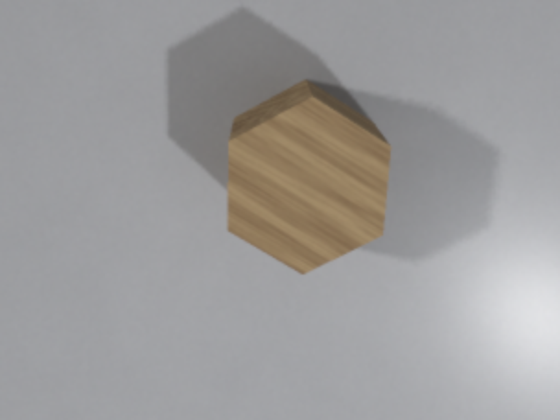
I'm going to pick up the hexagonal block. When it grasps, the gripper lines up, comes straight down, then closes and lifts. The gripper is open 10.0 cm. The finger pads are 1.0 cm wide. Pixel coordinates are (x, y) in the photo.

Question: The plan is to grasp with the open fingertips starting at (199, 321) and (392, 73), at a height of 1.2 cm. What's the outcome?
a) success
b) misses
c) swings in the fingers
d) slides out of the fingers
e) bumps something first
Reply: a
